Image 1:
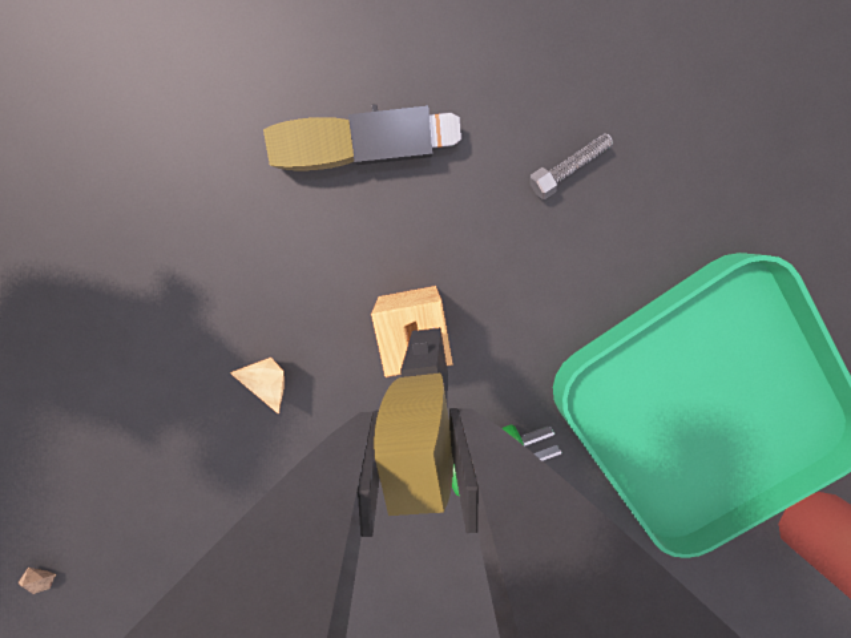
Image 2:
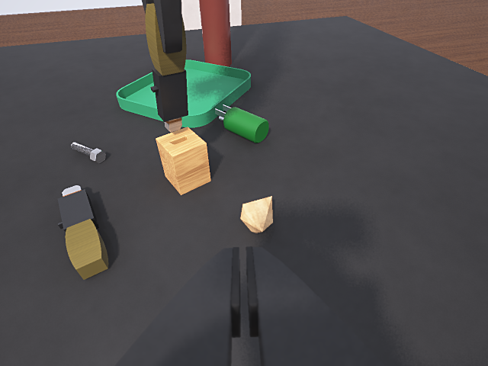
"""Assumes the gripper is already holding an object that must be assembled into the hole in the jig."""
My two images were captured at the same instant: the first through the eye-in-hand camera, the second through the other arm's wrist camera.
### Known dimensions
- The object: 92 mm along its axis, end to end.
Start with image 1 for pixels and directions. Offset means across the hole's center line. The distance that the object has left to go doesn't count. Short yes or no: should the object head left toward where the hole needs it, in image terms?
Yes

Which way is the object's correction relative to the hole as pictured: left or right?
Left

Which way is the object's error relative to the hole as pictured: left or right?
Right

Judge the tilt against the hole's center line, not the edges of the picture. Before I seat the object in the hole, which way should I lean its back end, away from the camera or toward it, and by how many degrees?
Toward the camera, by 3 degrees.

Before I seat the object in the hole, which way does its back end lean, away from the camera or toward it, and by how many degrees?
Away from the camera, by 3 degrees.

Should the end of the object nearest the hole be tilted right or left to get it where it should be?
left
